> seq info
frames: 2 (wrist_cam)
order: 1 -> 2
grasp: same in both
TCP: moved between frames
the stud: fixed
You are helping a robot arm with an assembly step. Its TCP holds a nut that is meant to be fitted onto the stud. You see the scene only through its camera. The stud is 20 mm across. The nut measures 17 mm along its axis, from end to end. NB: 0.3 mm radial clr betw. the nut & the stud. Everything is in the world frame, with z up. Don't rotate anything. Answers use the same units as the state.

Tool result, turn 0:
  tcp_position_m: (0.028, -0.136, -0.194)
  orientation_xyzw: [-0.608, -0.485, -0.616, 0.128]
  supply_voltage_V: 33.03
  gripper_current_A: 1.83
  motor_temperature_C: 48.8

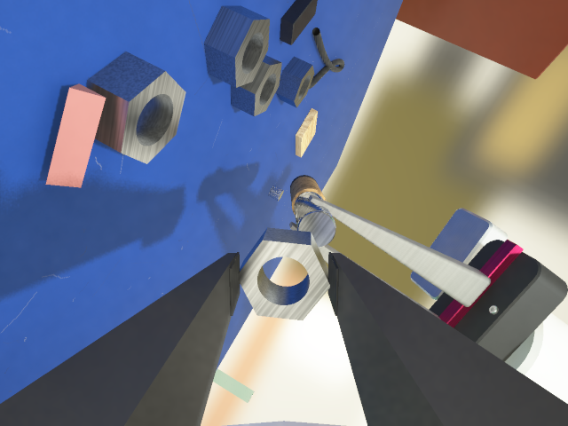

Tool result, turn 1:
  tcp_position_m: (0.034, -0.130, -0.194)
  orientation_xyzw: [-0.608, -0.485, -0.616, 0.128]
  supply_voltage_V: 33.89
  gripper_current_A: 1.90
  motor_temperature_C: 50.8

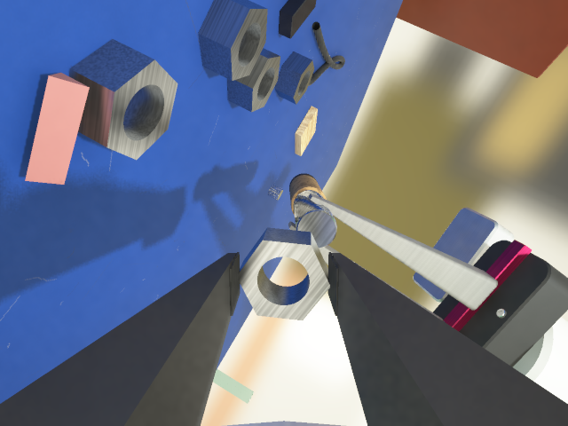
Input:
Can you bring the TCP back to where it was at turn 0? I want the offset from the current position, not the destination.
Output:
(-0.006, -0.006, 0.000)
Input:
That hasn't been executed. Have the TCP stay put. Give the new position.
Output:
(0.034, -0.130, -0.194)
